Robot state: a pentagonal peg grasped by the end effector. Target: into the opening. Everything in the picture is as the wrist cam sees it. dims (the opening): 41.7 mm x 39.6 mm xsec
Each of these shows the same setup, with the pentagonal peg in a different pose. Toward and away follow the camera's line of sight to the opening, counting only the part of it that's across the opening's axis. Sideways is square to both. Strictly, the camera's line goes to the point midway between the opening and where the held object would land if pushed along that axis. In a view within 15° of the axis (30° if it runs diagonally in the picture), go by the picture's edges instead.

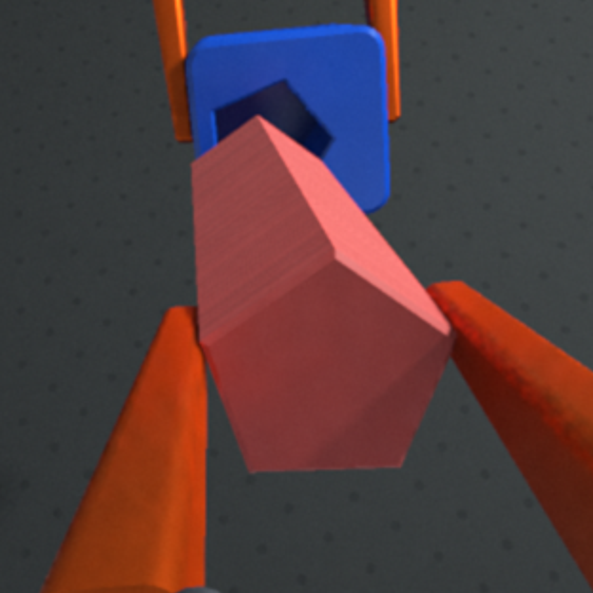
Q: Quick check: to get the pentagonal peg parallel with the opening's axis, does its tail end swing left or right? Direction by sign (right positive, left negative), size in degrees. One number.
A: -2
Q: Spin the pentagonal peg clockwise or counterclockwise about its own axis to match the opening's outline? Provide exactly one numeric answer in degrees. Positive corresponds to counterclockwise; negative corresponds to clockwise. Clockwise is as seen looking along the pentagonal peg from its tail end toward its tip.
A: -13
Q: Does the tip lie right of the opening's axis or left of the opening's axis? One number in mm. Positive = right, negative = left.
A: -6
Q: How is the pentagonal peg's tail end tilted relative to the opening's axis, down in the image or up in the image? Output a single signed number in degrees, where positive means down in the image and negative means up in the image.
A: 2
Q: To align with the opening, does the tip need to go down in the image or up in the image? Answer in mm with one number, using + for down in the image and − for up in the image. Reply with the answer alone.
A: -5
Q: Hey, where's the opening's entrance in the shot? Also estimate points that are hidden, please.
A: (269, 144)
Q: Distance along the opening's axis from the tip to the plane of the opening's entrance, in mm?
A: Hard to tell from nearly end-on: roughly 26 to 53 mm. A side view would settle it.

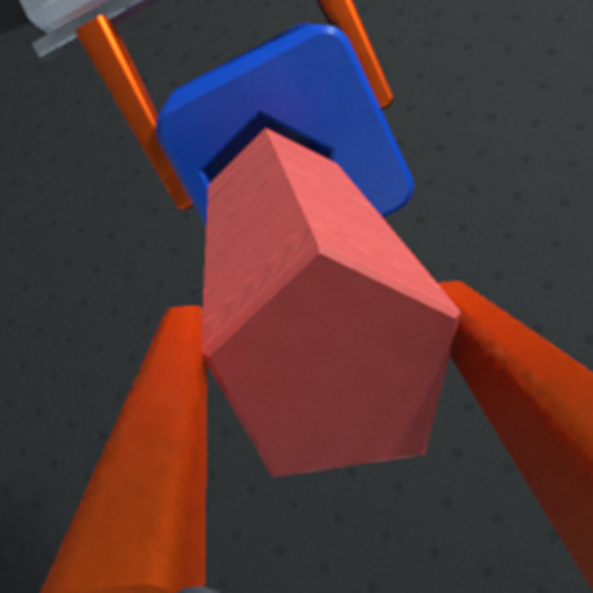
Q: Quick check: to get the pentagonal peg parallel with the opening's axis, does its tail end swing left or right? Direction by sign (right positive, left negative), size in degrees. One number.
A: 0
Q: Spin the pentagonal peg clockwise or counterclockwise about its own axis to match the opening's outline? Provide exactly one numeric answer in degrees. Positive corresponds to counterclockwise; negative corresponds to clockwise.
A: 0
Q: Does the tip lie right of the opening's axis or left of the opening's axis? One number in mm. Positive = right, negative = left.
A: 0
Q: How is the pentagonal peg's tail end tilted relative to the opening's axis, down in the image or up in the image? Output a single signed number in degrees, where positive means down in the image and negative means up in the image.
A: 0
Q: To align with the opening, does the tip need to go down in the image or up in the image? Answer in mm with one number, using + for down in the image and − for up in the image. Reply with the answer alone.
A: 1
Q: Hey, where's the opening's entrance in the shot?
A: (270, 181)
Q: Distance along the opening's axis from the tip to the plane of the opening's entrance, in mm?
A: Hard to tell from nearly end-on: roughly 8 to 33 mm. A side view would settle it.

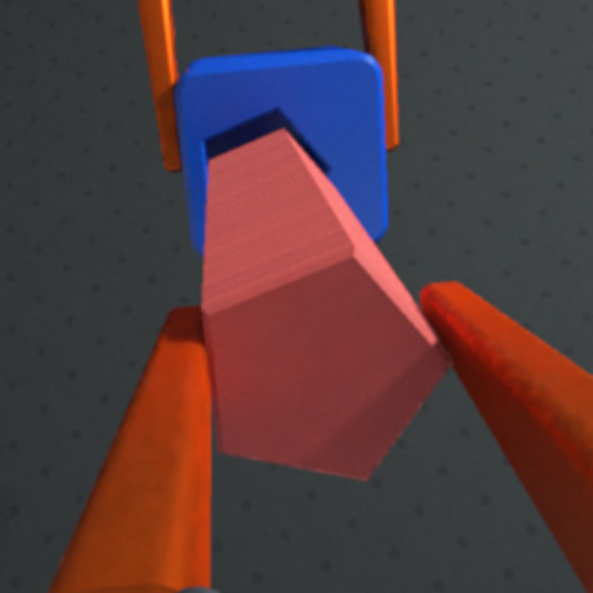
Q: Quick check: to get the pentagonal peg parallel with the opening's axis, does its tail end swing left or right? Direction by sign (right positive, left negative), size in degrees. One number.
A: 0
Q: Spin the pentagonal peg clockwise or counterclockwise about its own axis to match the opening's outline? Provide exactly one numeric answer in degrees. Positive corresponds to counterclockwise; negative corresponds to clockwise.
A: 0
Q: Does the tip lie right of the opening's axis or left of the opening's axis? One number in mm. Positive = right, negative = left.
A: 0
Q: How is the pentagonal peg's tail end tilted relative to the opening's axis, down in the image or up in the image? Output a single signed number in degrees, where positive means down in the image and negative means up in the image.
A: 0
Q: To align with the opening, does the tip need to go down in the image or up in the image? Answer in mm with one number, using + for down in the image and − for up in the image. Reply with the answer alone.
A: 0
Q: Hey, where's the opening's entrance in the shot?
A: (261, 175)
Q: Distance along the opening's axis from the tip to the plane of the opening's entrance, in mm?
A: Hard to tell from nearly end-on: roughly 13 to 39 mm. A side view would settle it.

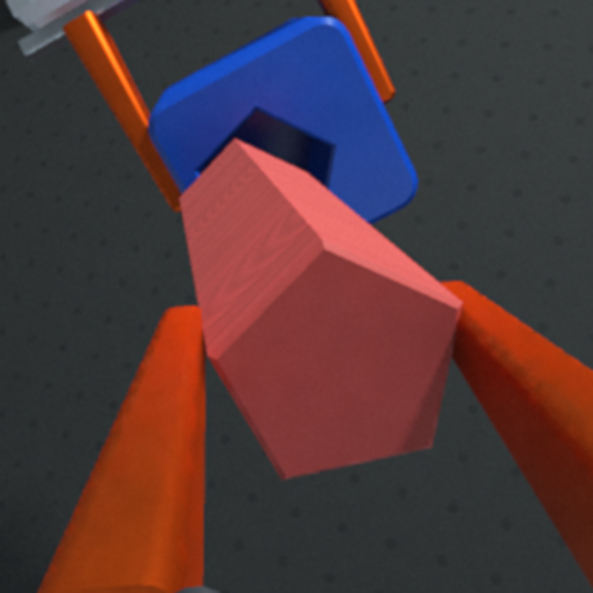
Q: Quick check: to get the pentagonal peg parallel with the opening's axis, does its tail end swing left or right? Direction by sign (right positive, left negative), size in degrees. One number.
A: -4
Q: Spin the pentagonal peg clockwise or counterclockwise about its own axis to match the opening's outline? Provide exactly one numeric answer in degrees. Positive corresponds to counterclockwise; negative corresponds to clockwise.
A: 0
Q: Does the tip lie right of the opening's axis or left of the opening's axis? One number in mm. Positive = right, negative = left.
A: -7
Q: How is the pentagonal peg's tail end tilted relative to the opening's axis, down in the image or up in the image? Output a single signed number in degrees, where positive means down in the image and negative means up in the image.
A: -2
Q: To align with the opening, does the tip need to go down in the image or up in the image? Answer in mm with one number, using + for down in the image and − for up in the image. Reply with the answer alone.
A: -5
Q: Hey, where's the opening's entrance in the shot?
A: (268, 180)
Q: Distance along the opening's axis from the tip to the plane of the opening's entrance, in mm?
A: Hard to tell from nearly end-on: roughly 0 to 23 mm. A side view would settle it.

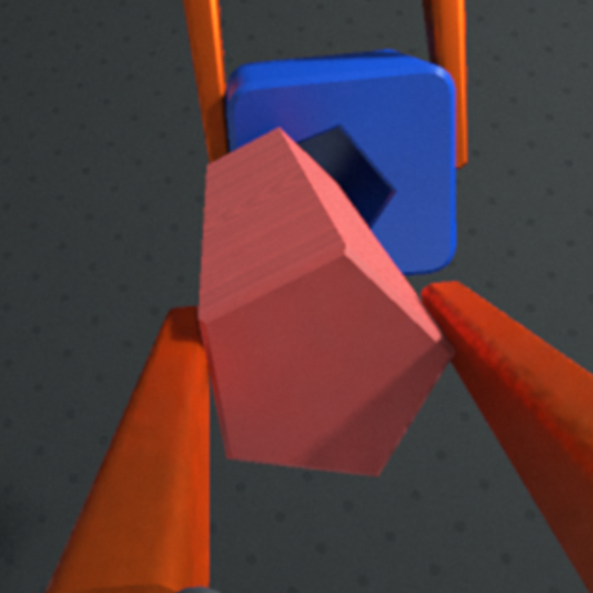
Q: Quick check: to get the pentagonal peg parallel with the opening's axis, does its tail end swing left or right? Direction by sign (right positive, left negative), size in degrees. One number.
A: -1
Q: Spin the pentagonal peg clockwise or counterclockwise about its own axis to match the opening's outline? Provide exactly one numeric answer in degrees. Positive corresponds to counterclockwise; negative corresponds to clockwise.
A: -5
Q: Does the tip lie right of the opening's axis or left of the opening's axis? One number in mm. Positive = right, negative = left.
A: -14
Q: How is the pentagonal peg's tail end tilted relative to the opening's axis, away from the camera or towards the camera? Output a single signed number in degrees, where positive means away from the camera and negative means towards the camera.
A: -2
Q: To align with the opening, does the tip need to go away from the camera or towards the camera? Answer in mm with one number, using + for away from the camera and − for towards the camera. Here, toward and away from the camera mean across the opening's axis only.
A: 8
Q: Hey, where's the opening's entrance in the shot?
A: (320, 197)
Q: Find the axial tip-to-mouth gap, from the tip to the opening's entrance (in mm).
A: 6 mm

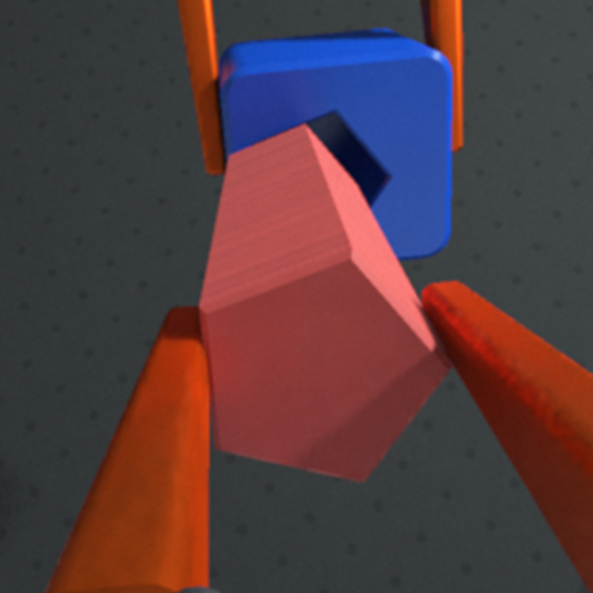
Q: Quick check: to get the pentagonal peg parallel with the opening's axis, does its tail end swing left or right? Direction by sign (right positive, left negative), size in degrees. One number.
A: 2
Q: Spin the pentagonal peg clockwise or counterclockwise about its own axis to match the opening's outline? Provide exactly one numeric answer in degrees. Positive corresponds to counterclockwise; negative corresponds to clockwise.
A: 0
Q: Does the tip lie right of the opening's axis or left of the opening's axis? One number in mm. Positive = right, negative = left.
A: -8
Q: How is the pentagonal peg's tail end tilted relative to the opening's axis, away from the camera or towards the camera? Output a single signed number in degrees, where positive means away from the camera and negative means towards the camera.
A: -5
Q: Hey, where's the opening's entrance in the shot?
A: (315, 183)
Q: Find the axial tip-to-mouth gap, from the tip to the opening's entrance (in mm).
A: 5 mm

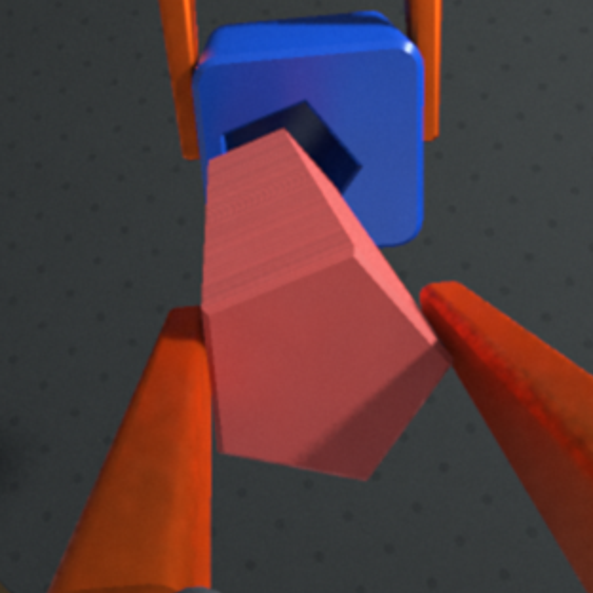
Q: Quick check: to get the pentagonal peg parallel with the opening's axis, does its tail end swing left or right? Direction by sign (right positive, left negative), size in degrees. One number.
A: -4
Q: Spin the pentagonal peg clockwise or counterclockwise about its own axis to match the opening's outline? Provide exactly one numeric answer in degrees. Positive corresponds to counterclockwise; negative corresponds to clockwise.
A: 0
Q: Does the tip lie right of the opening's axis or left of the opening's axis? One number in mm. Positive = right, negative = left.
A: -6
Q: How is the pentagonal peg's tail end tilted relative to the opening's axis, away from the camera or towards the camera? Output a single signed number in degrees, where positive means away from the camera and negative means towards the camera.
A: -8
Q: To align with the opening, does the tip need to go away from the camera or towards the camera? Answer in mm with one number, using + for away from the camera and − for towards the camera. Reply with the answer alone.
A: -3
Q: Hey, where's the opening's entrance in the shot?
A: (286, 172)
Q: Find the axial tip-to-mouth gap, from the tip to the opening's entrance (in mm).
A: 9 mm

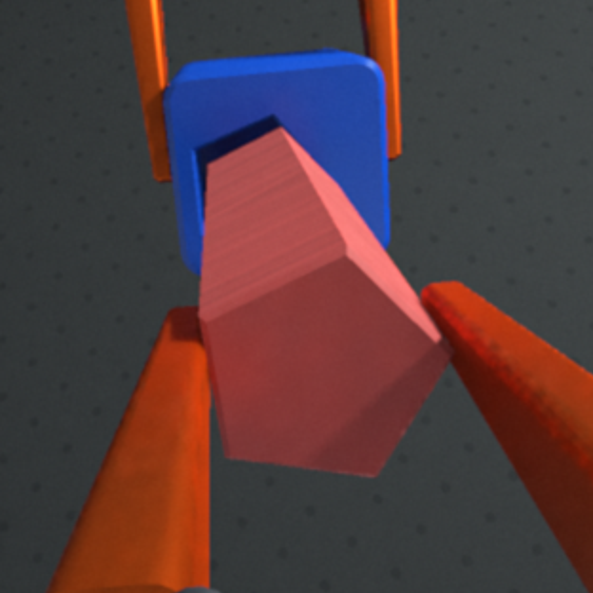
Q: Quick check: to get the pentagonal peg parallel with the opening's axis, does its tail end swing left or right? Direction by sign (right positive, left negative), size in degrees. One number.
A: 0
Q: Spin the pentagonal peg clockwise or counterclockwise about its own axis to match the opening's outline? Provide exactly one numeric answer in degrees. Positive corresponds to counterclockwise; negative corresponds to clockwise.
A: -4
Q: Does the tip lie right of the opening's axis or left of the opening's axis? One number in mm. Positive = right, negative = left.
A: 3
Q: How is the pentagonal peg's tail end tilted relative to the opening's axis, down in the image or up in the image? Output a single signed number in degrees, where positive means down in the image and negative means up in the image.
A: 0
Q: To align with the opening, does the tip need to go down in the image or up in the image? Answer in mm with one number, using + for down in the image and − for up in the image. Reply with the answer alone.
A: 1
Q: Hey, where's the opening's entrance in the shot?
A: (256, 186)
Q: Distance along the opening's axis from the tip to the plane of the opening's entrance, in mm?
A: Hard to tell from nearly end-on: roughly 0 to 24 mm. A side view would settle it.
